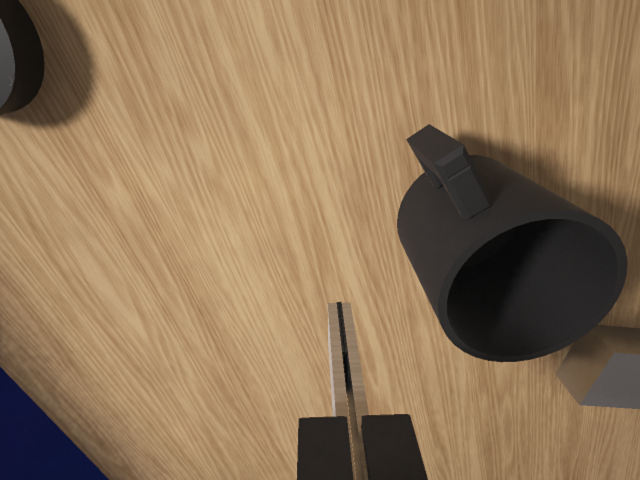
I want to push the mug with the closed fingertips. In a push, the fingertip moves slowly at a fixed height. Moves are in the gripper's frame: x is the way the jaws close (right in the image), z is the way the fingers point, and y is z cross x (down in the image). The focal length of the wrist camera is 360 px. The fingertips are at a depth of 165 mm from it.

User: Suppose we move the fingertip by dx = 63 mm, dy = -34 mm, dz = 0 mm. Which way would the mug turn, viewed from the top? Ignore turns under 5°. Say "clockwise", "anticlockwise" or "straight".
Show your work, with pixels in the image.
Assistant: The push goes from (338, 321) to (490, 253).
In the image, it goes mostly right.
The center of mass is at (478, 234). Projected to the push's height, it's at (506, 264).
The push's line passes above the center of mass.
Pushing right, above the center of mass, turns it clockwise.
Answer: clockwise
